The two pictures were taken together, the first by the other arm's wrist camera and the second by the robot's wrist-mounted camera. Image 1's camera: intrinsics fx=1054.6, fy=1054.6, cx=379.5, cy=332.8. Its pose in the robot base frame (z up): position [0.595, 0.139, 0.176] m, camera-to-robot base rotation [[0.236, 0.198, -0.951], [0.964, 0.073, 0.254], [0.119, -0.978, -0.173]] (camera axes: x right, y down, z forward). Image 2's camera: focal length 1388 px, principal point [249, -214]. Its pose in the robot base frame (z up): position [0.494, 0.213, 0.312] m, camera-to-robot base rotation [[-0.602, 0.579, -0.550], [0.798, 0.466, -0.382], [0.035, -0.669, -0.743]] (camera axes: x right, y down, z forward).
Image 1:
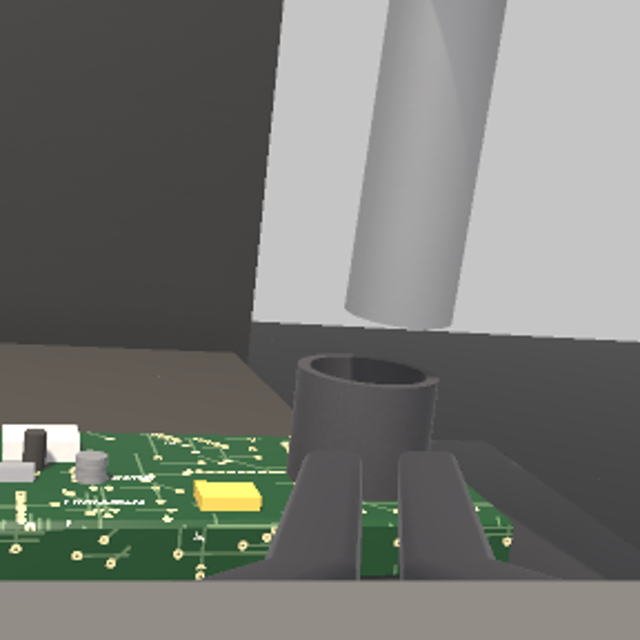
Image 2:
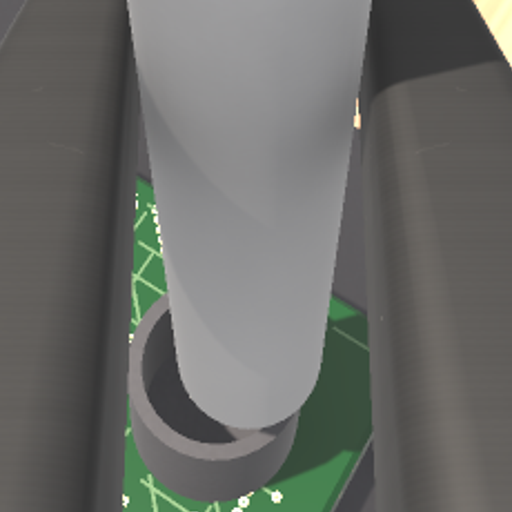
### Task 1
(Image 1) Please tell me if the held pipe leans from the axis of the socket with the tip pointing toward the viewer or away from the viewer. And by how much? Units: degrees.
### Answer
4 deg away

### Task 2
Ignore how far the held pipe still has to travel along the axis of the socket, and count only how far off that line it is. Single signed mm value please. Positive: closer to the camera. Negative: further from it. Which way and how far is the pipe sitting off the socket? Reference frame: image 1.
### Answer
-1.9

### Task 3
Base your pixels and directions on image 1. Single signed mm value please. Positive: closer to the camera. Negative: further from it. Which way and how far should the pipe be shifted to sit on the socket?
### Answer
1.9
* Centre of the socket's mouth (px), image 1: [368, 370]
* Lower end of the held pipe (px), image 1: [398, 314]
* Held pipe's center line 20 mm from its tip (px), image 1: [419, 182]
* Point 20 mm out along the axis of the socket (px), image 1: [384, 238]
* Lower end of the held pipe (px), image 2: [249, 351]
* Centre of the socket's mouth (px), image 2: [216, 364]
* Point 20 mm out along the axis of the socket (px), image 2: [219, 298]
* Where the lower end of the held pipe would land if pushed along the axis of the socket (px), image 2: [246, 378]
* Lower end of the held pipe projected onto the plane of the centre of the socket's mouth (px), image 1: [391, 370]

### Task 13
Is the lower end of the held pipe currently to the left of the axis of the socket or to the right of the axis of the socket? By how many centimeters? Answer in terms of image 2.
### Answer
0.37 cm right

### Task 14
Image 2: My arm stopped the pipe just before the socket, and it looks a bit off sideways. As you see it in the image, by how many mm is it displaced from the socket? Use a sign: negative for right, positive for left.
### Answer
-3.7 mm
